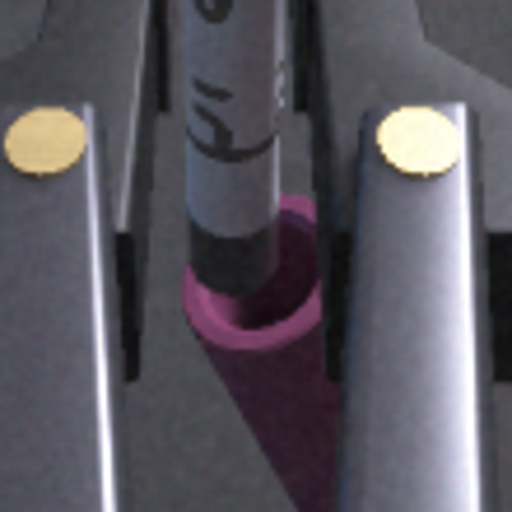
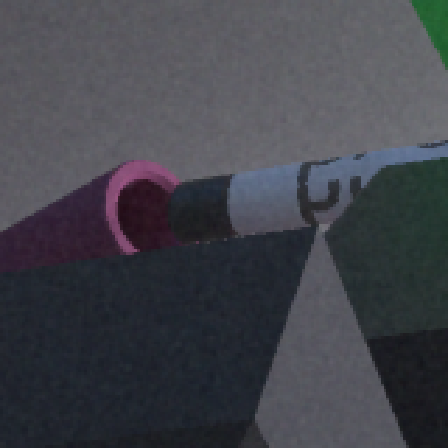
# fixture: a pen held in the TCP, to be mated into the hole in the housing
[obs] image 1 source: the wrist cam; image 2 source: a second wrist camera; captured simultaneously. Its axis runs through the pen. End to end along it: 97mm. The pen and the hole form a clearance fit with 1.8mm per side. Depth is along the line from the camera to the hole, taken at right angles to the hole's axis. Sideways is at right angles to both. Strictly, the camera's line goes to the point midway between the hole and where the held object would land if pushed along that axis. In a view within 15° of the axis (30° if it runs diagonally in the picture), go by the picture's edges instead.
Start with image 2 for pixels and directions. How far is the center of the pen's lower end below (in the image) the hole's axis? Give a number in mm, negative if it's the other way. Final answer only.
1.6

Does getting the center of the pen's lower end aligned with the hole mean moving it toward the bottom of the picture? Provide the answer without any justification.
no

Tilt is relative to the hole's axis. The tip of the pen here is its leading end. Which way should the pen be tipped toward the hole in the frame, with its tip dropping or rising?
dropping

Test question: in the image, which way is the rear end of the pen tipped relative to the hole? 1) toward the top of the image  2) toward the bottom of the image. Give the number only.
2

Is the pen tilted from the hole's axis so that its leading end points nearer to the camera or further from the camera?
nearer

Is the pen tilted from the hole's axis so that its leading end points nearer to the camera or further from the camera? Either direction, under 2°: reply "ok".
nearer

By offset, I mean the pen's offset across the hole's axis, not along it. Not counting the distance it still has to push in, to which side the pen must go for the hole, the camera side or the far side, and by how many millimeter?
To the far side, 4.5 mm.

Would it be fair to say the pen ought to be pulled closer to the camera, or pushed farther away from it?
pushed

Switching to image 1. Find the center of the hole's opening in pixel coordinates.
(260, 268)

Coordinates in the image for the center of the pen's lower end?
(232, 262)

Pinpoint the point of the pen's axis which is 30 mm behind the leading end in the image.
(232, 45)

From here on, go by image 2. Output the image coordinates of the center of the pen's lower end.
(179, 213)

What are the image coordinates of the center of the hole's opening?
(155, 214)

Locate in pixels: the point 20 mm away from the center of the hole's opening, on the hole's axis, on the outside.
(256, 160)

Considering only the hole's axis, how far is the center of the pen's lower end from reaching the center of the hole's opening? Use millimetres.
7.6 mm

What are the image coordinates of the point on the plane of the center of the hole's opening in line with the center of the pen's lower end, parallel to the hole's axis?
(140, 234)

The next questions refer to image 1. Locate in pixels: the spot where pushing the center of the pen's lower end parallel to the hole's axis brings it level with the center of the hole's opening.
(257, 309)
